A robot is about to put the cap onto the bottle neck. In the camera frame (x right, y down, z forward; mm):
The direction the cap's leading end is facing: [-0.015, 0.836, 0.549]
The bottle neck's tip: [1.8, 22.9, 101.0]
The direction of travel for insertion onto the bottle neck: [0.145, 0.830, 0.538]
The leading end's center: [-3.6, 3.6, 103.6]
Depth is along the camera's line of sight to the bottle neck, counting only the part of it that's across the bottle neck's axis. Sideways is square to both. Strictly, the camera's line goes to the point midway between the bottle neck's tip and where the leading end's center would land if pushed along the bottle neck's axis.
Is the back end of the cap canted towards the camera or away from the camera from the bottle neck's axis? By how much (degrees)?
Towards, 2°
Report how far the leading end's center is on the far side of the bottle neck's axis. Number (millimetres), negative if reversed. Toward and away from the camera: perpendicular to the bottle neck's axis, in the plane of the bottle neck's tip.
13
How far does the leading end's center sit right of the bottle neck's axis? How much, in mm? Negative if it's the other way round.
-2
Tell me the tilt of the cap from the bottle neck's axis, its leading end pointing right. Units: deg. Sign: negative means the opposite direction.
-9
